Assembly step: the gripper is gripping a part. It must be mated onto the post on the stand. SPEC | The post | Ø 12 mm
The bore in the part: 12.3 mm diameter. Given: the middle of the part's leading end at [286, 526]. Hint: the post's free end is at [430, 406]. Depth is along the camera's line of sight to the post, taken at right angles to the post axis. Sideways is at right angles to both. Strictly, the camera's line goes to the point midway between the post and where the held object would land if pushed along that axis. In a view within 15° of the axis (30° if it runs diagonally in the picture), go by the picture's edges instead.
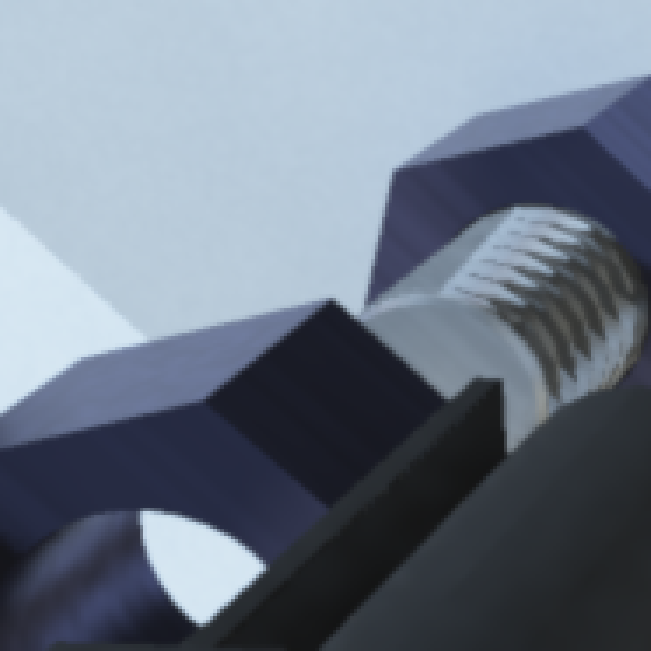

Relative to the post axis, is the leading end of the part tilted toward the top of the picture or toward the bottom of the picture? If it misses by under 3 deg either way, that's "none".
none
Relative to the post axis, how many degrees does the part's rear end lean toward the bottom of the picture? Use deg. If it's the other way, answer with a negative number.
2
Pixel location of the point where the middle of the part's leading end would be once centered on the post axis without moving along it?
[262, 557]
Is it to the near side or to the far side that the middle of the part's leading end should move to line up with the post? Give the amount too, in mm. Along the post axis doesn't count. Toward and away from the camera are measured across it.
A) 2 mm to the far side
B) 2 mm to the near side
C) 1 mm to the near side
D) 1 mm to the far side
A
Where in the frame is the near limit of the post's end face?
[509, 335]
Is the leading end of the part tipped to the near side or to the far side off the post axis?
Far side
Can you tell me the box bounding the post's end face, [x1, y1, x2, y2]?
[317, 299, 543, 511]
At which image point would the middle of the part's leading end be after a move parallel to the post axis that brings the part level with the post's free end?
[451, 379]
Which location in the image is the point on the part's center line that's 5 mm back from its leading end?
[222, 587]
